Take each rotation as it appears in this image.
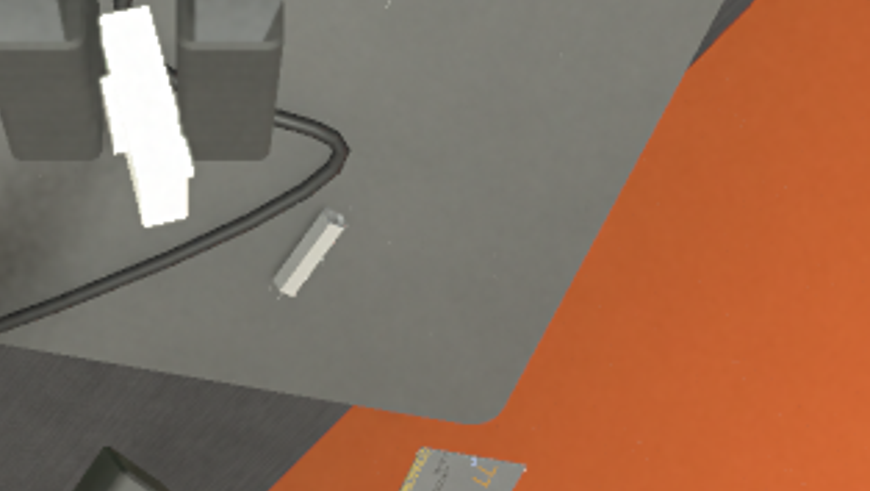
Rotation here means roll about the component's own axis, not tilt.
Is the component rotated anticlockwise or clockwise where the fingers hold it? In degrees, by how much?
14° anticlockwise
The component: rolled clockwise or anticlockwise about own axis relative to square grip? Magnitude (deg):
14° anticlockwise
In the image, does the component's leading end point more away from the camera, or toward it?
Away
